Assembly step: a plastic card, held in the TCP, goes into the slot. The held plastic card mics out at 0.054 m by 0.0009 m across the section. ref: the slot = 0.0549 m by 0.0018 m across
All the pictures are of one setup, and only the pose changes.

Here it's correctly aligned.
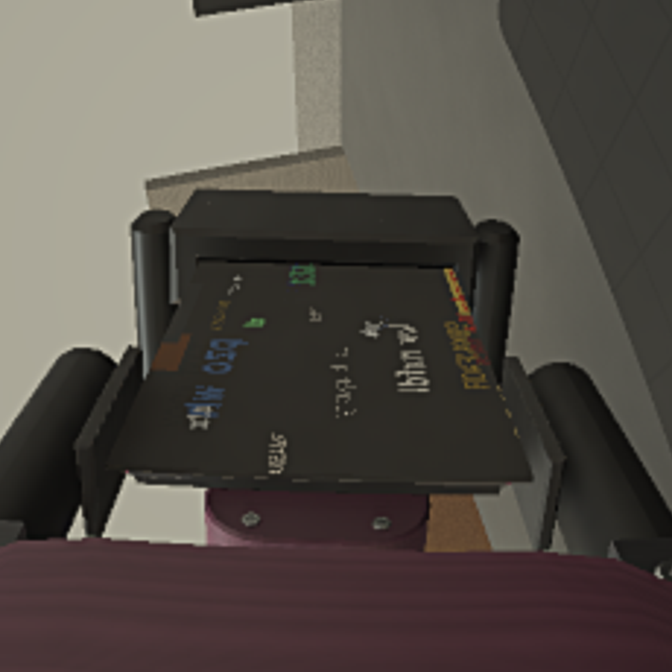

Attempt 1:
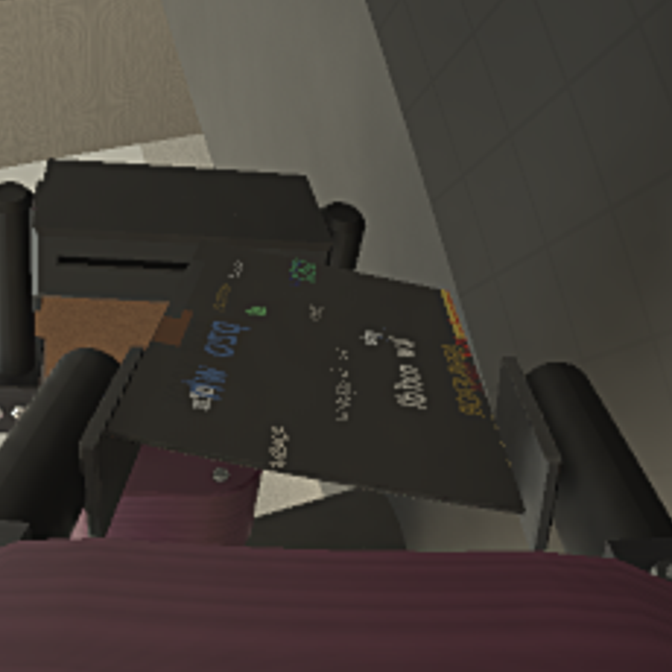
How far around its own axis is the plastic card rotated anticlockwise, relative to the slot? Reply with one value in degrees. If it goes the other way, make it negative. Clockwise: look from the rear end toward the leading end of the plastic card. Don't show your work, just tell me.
-4

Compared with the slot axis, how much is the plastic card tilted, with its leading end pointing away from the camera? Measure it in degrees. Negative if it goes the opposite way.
+14

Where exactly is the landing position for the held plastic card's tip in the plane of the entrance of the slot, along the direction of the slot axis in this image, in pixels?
(318, 247)

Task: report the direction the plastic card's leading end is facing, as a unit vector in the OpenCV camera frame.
[0.00, -0.29, 0.96]

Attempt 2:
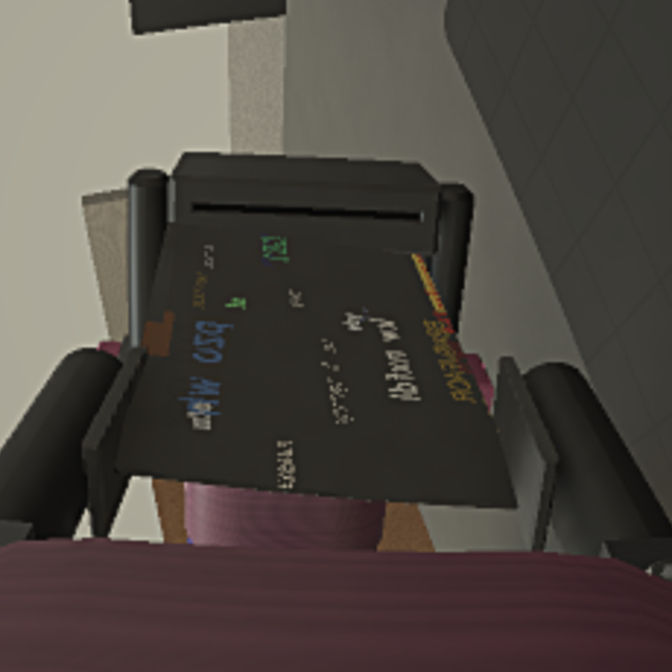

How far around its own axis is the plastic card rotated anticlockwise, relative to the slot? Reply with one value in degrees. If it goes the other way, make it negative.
-6

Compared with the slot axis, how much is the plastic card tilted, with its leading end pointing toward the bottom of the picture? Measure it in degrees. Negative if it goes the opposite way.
-7

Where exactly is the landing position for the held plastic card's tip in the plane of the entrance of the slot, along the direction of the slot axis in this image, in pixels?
(292, 211)

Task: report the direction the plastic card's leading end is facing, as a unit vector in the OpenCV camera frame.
[-0.09, -0.38, 0.92]

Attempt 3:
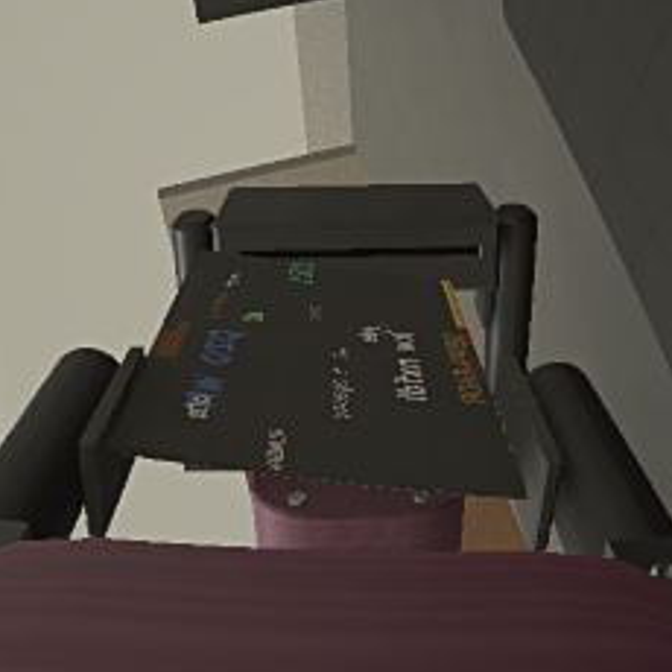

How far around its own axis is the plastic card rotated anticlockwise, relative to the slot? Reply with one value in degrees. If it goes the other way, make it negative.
-9

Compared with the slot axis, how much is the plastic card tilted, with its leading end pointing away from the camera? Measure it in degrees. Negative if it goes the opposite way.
0

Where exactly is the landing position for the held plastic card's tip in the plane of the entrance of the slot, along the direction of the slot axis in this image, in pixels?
(325, 248)

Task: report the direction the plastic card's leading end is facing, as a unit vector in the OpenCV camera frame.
[0.00, -0.29, 0.96]

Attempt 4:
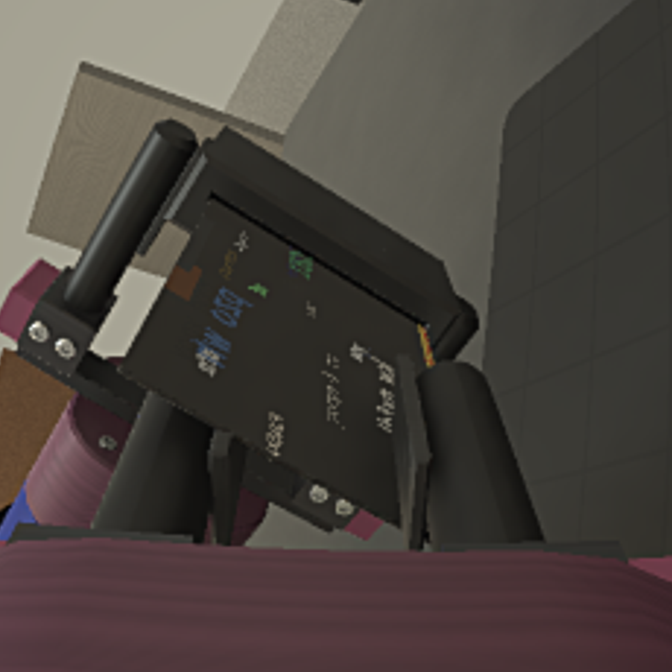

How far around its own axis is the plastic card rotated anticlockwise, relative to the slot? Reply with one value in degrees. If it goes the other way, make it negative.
0

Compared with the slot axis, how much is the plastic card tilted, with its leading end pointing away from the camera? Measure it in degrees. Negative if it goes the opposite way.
0

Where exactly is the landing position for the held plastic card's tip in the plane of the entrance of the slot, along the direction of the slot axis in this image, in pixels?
(319, 263)

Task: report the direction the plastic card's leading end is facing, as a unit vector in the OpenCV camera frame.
[0.00, -0.29, 0.96]

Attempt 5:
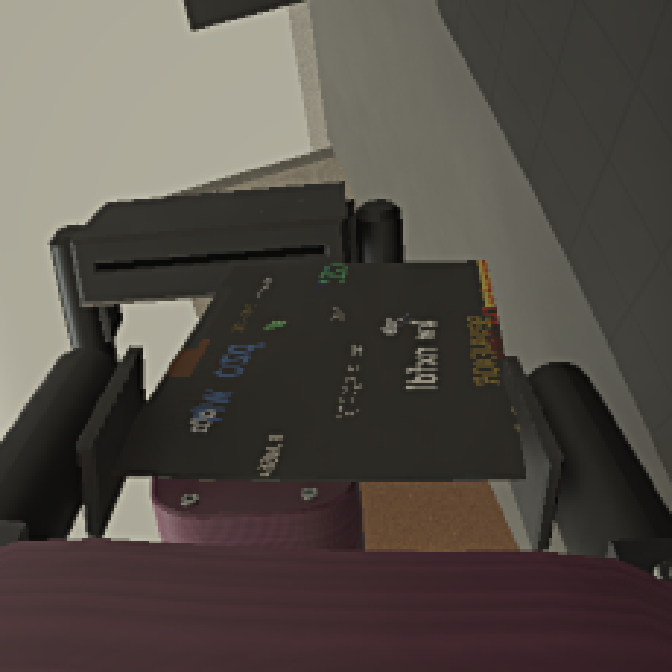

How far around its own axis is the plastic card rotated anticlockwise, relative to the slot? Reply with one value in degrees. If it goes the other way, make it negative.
-2

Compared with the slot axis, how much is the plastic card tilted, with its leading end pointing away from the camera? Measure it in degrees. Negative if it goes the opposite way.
-2

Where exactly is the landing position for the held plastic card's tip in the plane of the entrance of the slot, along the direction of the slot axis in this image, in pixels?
(357, 241)

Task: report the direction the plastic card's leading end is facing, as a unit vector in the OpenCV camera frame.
[0.10, -0.29, 0.95]

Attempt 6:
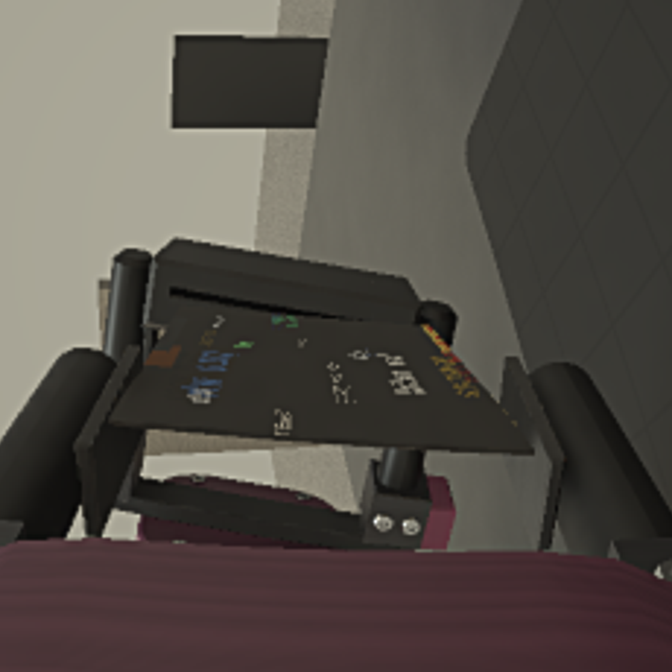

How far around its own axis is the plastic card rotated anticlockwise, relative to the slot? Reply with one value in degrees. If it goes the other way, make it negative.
+5

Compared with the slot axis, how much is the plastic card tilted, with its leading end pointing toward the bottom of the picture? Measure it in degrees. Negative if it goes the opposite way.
+2

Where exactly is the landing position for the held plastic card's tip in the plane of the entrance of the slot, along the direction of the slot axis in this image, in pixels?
(306, 299)

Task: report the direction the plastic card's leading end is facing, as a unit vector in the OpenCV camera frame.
[-0.06, -0.10, 0.99]

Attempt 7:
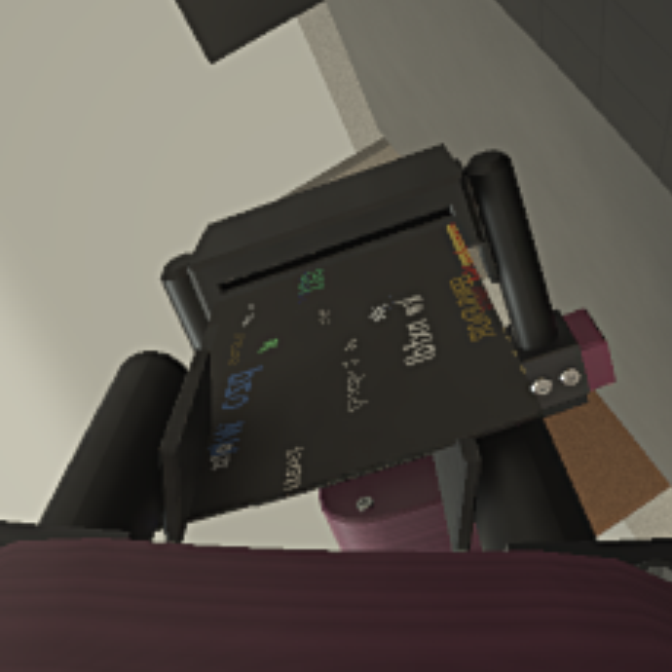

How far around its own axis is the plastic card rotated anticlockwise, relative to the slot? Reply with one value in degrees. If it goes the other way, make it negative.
0

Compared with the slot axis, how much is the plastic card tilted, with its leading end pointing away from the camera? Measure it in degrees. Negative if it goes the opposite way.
0

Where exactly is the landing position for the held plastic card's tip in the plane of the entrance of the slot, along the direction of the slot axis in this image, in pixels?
(333, 250)

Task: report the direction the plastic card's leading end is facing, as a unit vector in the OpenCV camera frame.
[0.00, -0.29, 0.96]
